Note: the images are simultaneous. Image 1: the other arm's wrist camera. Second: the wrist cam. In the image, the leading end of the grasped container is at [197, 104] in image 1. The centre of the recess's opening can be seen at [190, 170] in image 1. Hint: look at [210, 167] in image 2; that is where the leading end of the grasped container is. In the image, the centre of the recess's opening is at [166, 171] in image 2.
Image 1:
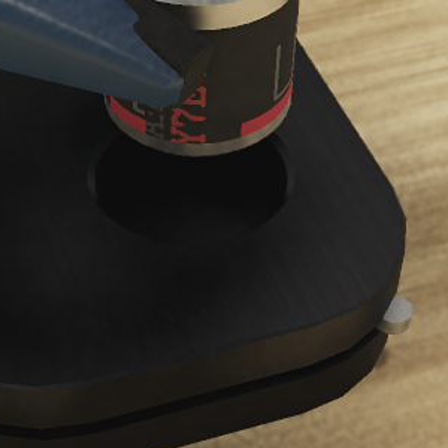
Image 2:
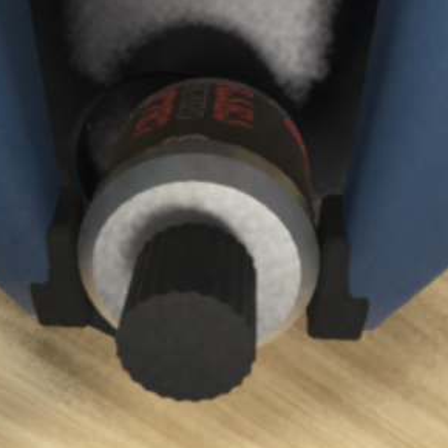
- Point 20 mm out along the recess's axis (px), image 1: [190, 48]
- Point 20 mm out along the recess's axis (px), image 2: [150, 239]
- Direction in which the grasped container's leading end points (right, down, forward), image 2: [0.08, -0.57, 0.82]

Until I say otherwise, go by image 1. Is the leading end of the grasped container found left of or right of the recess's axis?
Right

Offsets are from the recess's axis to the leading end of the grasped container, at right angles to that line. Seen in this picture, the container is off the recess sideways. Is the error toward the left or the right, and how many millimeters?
Toward the right, 1 mm
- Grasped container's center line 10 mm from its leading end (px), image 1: [198, 43]
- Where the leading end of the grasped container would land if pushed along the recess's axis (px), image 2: [212, 151]

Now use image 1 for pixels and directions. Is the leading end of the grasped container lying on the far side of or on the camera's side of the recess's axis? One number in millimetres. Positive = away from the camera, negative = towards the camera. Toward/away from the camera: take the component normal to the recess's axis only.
7
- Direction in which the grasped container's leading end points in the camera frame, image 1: [0.00, 0.62, 0.78]
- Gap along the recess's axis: 6 mm
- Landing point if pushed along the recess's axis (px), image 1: [197, 136]
